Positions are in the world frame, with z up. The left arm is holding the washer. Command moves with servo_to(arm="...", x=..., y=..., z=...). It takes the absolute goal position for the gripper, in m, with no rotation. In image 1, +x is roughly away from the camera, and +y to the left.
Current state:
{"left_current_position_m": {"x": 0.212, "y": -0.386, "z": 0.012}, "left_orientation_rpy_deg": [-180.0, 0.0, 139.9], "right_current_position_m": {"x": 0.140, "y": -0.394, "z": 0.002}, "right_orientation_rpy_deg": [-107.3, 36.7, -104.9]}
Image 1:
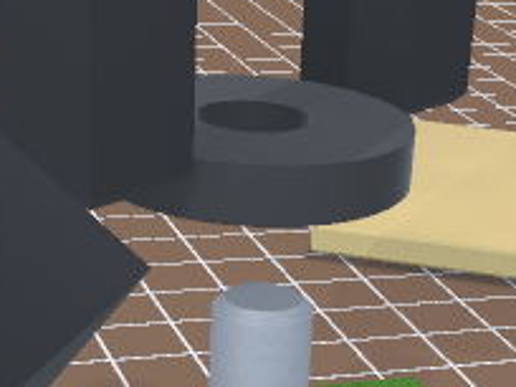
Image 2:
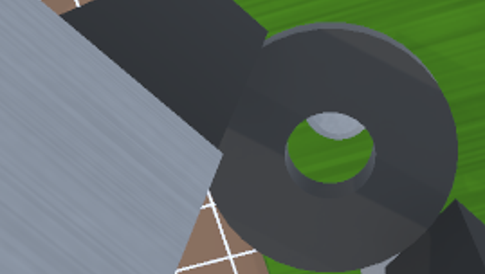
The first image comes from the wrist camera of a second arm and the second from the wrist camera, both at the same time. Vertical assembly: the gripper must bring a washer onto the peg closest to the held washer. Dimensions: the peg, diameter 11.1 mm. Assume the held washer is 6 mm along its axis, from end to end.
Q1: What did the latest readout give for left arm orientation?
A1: [-180.0, 0.0, 139.9]
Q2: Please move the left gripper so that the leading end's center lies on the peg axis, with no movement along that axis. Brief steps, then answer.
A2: Now at {"x": 0.212, "y": -0.386, "z": 0.012}
Move by {"x": -0.001, "y": -0.002, "z": 0.000}
x: 0.212 - 0.001 = 0.211
y: -0.386 - 0.002 = -0.388
z: 0.012 + 0.000 = 0.012
=> servo_to(arm="left", x=0.211, y=-0.388, z=0.012)
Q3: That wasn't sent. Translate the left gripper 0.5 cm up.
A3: servo_to(arm="left", x=0.212, y=-0.386, z=0.017)
